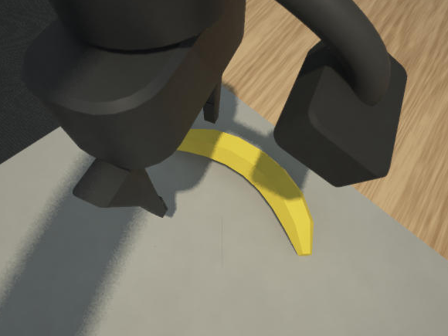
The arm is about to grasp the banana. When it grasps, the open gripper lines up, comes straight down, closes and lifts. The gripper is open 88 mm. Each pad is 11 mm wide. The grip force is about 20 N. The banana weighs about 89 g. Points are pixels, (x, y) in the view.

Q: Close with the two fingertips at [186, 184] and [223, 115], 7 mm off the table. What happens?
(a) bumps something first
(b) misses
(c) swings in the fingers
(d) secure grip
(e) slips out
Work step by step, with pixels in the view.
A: Way in: clear.
The fingers overlap it by 20 mm from their tips.
Width at the pads: 32 mm
Once gripped, the pads press on it head-on.
Weight: about 89 g
Center of mass: [248, 170], 49 mm horizontally from the middle of where it's gripped
The pads can hold that.
Answer: d
